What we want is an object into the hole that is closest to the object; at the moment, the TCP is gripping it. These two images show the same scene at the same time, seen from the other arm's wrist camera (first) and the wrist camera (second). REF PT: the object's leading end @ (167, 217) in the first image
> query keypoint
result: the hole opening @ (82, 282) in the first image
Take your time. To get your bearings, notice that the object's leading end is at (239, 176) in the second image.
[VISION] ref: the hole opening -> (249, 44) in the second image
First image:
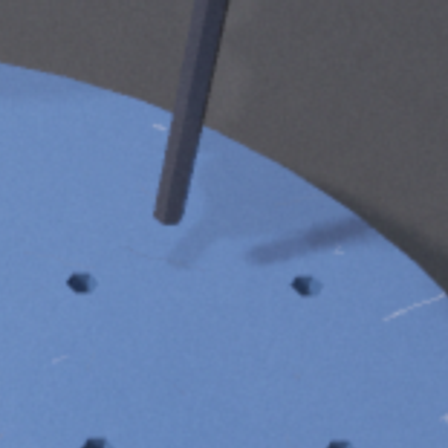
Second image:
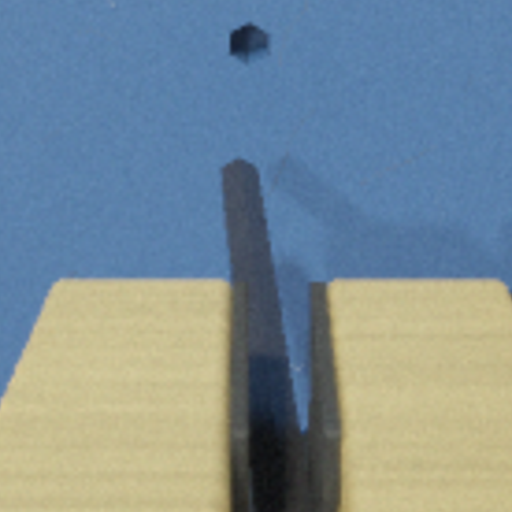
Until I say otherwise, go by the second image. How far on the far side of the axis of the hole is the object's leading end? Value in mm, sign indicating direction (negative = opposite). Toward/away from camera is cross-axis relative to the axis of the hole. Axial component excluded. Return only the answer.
7.5

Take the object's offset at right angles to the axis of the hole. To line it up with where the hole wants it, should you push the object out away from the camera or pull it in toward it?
Pull in

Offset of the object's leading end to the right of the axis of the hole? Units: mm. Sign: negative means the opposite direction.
-0.8

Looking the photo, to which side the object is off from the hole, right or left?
Left

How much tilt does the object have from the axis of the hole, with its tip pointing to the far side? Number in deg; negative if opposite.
0.0
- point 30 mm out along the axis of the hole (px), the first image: (126, 25)
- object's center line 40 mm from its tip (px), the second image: (279, 483)
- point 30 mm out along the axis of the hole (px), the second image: (250, 197)
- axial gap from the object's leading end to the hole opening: 9.0 mm
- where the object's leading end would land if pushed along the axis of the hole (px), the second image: (239, 132)
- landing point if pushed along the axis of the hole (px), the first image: (152, 285)
